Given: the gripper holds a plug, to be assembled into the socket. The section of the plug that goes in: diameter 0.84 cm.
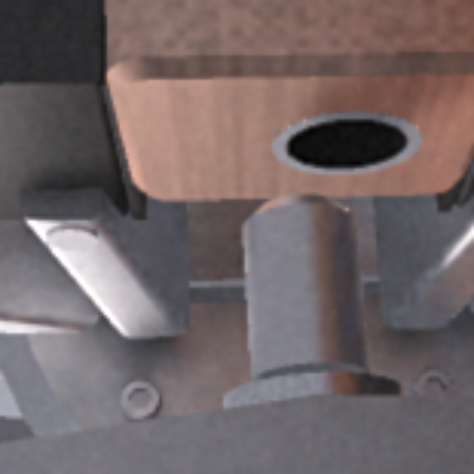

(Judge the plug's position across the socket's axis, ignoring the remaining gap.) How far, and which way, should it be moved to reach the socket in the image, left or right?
3.7 mm right
